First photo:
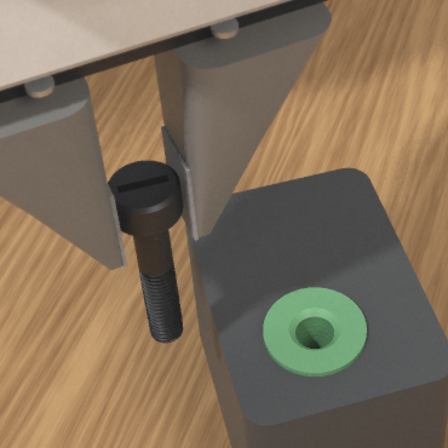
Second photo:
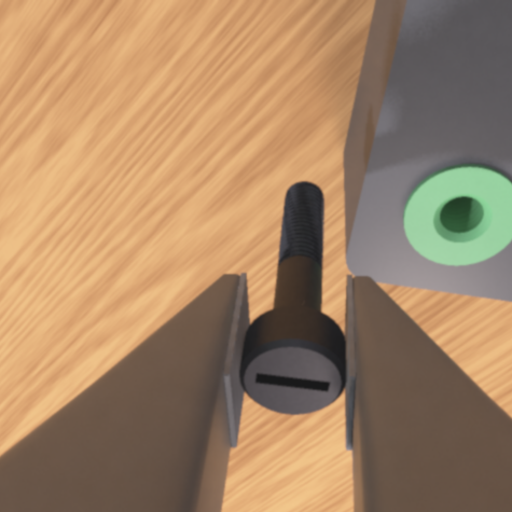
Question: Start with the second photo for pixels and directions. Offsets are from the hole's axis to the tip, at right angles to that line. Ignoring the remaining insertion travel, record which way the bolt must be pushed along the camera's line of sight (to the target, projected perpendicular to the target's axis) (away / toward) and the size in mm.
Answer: Away, 15.1 mm
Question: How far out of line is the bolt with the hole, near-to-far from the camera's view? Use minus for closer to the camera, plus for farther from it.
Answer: -15.1 mm
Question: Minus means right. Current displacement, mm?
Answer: 31.7 mm
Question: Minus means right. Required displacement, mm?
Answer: -31.7 mm
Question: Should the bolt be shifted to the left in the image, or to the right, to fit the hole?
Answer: It should be shifted to the right.
